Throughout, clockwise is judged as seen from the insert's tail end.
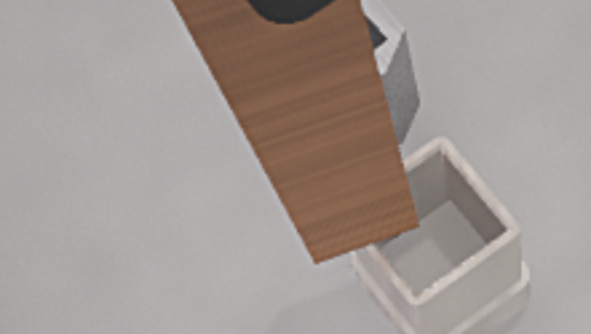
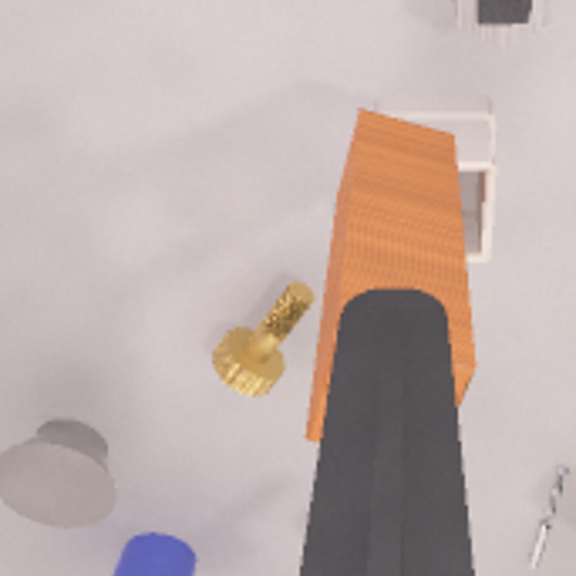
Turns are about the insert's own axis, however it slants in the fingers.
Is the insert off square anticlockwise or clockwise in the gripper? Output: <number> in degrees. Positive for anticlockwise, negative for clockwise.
-16
